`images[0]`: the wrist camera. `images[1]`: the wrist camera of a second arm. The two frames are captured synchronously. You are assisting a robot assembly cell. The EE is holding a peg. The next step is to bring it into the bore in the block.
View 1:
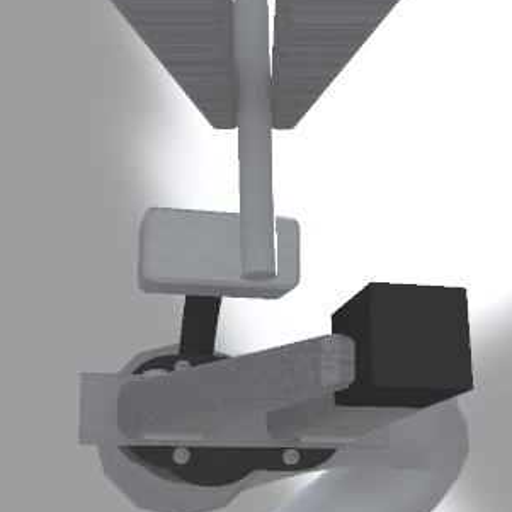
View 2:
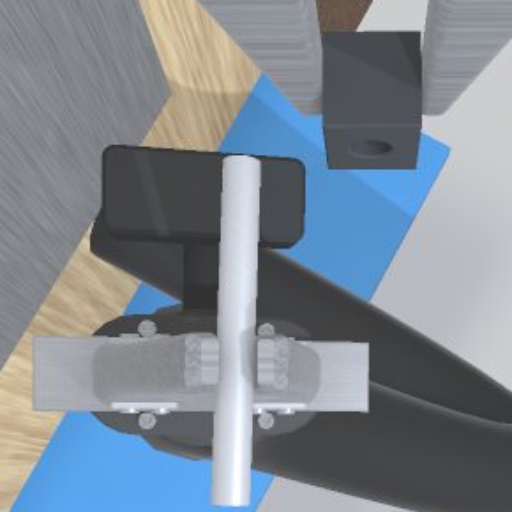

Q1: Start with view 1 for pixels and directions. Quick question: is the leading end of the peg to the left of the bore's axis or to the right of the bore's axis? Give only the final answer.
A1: left
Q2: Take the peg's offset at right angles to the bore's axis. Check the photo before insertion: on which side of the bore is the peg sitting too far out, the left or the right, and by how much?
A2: The left, 21.7 mm
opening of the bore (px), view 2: (370, 150)
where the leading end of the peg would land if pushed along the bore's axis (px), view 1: (260, 306)
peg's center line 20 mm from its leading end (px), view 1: (256, 162)
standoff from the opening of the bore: 5.1 mm
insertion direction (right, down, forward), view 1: [0.01, 0.98, -0.19]
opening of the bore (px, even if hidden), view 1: (394, 300)
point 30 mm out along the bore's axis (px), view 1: (385, 128)
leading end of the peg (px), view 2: (242, 162)
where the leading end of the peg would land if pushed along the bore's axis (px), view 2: (242, 131)
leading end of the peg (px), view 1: (259, 276)
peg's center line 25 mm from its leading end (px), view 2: (236, 316)
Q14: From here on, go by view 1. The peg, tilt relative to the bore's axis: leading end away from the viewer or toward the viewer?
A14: away
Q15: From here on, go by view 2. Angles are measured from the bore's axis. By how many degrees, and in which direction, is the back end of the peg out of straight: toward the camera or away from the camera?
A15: 2°, away from the camera
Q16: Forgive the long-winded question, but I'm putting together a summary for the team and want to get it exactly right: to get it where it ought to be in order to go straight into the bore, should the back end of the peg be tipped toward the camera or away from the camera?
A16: Toward
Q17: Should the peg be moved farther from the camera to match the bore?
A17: Yes
